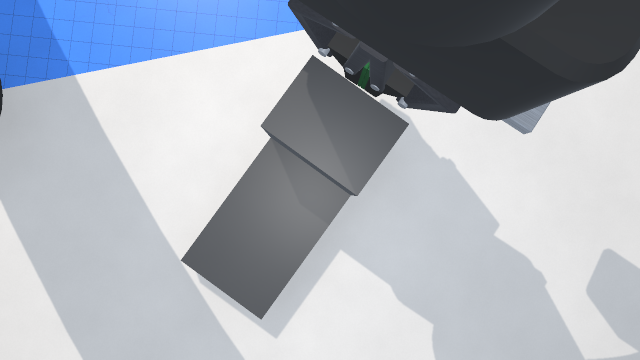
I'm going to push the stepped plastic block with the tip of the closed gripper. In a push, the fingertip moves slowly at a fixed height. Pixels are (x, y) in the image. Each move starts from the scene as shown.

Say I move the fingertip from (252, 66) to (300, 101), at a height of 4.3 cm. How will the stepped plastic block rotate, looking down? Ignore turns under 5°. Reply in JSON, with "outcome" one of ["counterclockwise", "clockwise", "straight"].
{"outcome": "clockwise"}

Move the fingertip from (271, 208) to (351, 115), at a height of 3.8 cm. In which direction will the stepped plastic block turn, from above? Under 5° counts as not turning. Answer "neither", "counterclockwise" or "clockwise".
neither

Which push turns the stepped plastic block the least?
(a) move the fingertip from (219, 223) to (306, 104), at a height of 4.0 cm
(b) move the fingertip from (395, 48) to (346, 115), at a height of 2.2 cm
(b)

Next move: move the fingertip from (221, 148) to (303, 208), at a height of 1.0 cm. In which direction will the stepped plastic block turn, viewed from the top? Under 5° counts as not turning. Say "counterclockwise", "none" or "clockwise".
counterclockwise

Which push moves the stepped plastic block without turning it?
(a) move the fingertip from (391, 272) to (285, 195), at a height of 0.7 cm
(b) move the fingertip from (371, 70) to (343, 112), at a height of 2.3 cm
(b)

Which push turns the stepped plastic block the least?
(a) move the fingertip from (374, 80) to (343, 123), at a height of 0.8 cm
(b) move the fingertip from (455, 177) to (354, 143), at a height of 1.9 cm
(a)
